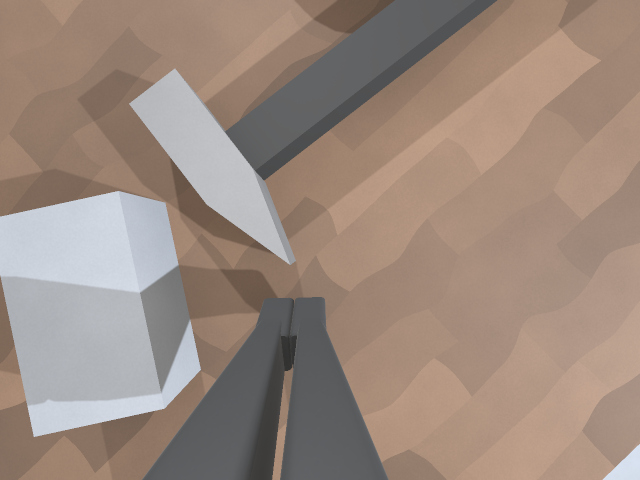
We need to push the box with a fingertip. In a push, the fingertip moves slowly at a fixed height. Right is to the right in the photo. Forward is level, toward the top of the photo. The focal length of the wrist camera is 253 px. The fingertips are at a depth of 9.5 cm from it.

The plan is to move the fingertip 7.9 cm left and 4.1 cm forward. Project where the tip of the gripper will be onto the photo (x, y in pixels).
[85, 204]

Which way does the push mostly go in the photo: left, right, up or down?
left

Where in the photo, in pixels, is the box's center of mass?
[108, 304]

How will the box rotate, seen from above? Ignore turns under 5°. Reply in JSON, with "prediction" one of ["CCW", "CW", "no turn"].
{"prediction": "CCW"}
